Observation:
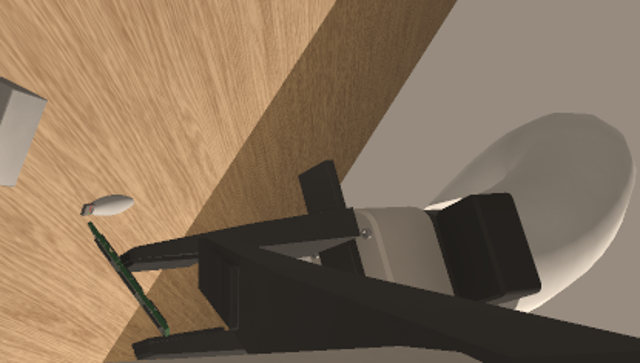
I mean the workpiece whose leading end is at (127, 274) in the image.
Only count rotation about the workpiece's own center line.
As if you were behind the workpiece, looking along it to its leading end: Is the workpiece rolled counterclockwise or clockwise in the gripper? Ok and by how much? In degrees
Clockwise, 24 degrees
